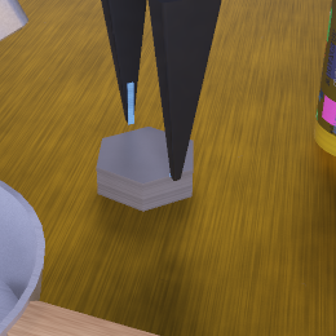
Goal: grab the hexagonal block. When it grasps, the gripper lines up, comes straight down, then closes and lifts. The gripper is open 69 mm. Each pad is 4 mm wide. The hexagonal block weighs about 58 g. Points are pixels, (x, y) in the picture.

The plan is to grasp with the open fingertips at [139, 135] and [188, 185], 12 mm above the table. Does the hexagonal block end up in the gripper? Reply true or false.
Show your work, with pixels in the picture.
Way in: clear.
The fingers overlap it by 9 mm from their tips.
Width at the pads: 59 mm
Once gripped, the pads press on it head-on.
Weight: about 58 g
Center of mass: [146, 166], 13 mm horizontally from the middle of where it's gripped
The pads can hold that.
Answer: true
